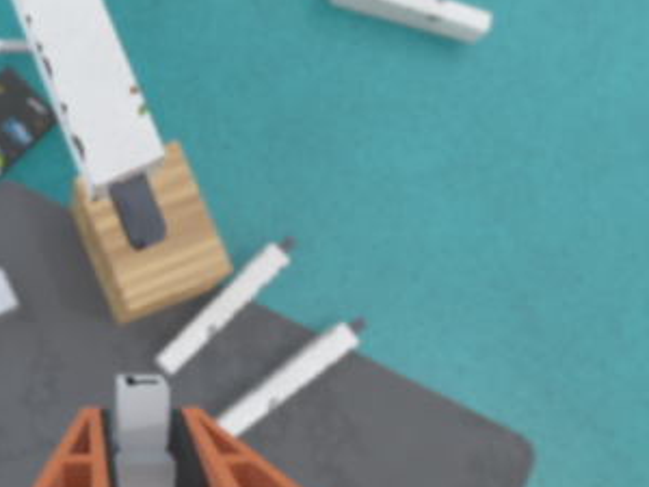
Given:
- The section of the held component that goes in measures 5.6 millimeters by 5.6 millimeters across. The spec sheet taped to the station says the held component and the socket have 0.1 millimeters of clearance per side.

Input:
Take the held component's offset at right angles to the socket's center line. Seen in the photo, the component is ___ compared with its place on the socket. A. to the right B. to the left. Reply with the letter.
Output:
A
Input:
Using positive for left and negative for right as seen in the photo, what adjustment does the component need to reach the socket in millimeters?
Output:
+0.8 mm
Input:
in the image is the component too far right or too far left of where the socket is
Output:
too far right
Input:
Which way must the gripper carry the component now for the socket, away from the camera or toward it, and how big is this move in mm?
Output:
Away from the camera, 9.5 mm.
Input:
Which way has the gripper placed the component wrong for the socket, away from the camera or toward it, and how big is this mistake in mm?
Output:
Toward the camera, 9.5 mm.
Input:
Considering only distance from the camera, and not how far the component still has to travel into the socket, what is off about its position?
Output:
It is too close to the camera
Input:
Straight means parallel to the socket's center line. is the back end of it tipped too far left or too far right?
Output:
left
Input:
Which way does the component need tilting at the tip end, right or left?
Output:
Left
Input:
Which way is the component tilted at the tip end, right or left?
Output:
Right
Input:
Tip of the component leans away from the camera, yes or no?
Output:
No
